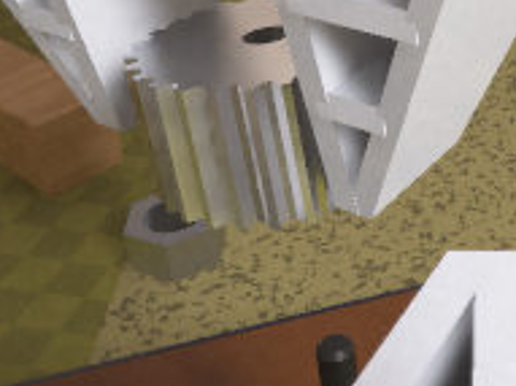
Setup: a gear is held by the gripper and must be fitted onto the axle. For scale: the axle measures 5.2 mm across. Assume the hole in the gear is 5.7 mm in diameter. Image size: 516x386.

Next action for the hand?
Swing the gear's upper end 3° right and 7° towards the camera, pivoting on its bottom. Move the gear 2.3 mm right and 2.0 mm towards the camera. Then slide it straight on.
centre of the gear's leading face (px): (291, 161)
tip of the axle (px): (334, 343)
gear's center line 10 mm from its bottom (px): (276, 86)
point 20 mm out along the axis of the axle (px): (318, 222)
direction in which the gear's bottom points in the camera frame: [0.10, 0.91, 0.41]
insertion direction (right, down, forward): [0.02, 0.86, 0.51]
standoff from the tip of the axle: 28.1 mm
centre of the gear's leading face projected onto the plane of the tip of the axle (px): (316, 335)
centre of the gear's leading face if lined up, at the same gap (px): (311, 168)
